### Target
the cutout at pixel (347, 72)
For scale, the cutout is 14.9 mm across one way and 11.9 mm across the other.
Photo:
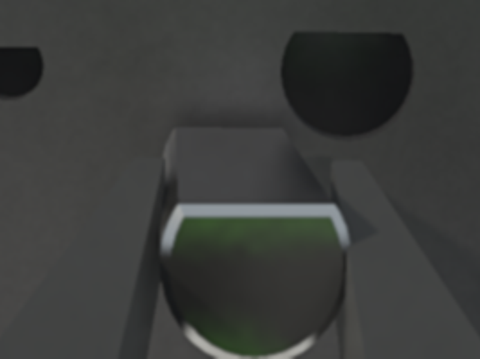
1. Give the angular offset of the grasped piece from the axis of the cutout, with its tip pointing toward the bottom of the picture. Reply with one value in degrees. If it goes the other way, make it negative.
7.0

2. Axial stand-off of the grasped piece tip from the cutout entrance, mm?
Can't tell exactly from nearly end-on: probably 0 to 9 mm. A side view would help.

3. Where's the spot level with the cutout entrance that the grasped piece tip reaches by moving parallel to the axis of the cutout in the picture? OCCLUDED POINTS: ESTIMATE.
(228, 156)

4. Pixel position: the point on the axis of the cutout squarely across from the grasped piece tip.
(350, 79)

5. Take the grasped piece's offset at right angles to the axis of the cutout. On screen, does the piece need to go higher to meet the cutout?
Yes

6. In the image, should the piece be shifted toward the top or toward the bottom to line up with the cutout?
Toward the top

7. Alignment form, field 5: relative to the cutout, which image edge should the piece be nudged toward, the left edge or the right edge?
Right edge

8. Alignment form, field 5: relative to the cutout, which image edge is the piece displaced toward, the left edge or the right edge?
Left edge

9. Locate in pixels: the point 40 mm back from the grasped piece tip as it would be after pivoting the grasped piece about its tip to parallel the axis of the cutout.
(214, 314)

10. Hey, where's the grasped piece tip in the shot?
(227, 166)

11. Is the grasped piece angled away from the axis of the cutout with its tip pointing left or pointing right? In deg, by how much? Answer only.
left, 4.1 deg

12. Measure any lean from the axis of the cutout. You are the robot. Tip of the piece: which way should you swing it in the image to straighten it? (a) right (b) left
a

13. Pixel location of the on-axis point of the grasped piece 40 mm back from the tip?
(251, 247)

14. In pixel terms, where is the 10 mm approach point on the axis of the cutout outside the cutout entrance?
(354, 93)
